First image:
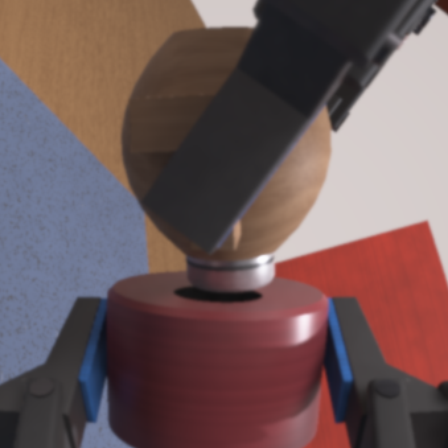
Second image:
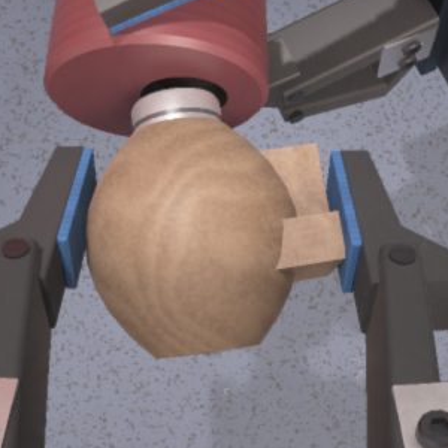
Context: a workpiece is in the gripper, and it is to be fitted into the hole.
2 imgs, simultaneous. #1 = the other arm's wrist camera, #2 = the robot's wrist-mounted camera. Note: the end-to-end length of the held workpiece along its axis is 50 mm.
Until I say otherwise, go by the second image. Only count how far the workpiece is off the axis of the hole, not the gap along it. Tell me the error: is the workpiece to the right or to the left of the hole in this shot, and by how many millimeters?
To the left, 1.8 millimeters
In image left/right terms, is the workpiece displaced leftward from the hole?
Yes
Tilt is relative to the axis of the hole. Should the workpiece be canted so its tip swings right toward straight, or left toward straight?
Right
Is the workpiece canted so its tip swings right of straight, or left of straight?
Left
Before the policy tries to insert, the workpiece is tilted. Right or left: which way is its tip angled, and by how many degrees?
Left, 9 degrees
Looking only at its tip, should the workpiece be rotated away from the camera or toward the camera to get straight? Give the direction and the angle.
Away from the camera, 3°
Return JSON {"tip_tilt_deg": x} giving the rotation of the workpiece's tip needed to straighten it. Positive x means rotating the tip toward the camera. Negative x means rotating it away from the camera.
{"tip_tilt_deg": -3}
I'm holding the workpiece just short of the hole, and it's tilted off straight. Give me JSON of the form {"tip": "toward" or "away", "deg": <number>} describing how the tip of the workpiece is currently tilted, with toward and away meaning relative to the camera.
{"tip": "toward", "deg": 3}
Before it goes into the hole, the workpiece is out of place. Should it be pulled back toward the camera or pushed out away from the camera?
Pushed out
